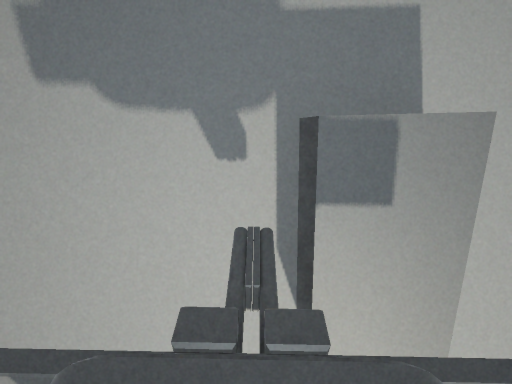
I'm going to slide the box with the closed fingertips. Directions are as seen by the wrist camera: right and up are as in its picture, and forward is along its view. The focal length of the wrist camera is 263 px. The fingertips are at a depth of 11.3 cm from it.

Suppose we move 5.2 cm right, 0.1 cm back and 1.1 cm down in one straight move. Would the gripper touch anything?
Yes

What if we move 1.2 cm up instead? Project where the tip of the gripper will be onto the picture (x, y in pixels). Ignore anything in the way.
[253, 210]

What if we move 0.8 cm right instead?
[271, 238]
